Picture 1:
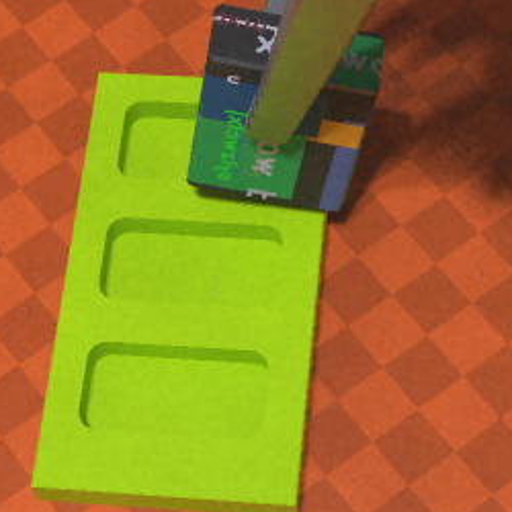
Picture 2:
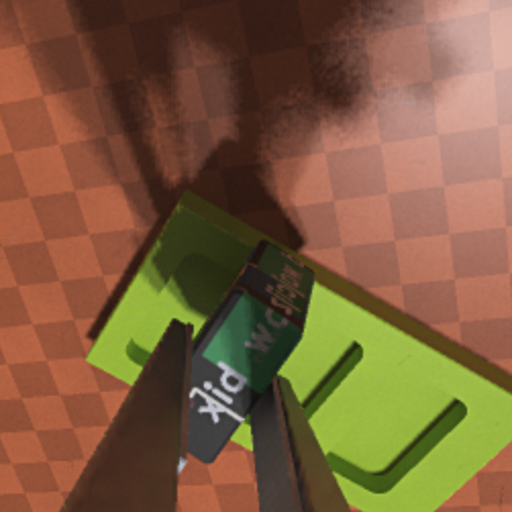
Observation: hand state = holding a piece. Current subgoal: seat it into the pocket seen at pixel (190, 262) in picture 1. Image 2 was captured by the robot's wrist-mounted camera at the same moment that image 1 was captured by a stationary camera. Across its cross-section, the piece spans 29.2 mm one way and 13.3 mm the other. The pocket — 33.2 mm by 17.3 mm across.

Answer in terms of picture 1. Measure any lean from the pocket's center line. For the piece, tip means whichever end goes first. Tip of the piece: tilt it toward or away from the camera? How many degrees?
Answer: Away, 6°
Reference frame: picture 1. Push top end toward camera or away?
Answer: toward
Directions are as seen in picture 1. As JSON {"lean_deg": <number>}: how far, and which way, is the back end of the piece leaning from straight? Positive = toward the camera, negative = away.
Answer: {"lean_deg": -6}
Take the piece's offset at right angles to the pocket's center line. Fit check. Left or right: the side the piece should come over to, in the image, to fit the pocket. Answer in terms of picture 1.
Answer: Left
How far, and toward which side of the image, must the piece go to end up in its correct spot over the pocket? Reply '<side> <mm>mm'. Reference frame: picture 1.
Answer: left 16.8mm
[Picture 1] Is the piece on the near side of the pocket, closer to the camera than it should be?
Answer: No
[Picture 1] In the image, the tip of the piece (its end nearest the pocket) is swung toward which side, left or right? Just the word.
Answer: left
